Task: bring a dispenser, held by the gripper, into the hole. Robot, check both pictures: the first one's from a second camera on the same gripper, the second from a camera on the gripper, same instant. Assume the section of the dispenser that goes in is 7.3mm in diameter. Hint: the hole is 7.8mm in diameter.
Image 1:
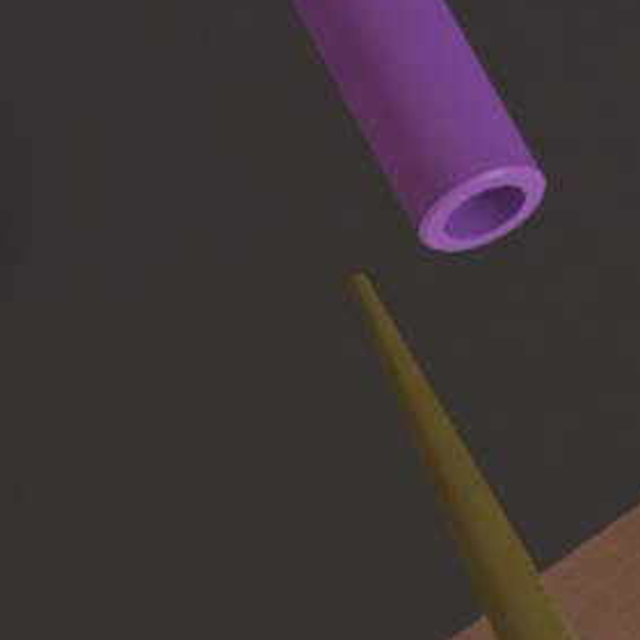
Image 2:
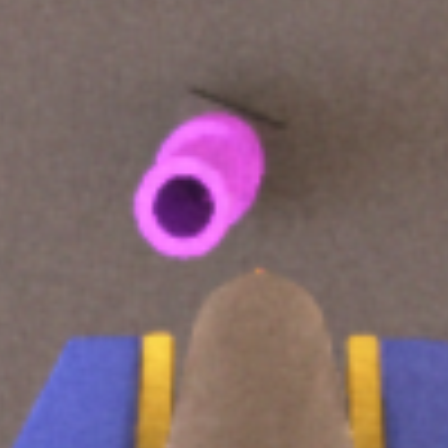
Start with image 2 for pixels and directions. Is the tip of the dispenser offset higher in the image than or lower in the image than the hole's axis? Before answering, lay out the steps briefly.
Tip at (260, 274), hole at (183, 206)
Gap along the axis ≈ 1.0 mm
Pushed straight in, it lands at (260, 273)
Its miss has a component of 66.5 px toward the bottom of the picture
Scale that way ≈ 8.49 px/mm
Offset = 66.5 / 8.49 = 7.8 mm
Answer: Lower
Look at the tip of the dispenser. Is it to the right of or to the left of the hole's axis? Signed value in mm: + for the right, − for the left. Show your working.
Tip at (260, 274), hole at (183, 206)
Gap along the axis ≈ 1.0 mm
Pushed straight in, it lands at (260, 273)
Its miss has a component of 77.0 px to the right
Scale that way ≈ 8.02 px/mm
Offset = 77.0 / 8.02 = 9.6 mm
Answer: 9.6
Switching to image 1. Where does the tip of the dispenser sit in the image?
(356, 278)
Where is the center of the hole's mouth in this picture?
(485, 212)
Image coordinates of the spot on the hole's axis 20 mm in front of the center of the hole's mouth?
(590, 404)
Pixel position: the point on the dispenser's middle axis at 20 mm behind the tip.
(456, 481)
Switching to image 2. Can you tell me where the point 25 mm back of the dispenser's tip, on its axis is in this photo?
(260, 306)
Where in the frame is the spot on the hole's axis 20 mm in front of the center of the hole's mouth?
(170, 223)
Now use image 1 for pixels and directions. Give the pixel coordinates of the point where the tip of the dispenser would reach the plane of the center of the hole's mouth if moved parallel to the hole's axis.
(351, 268)
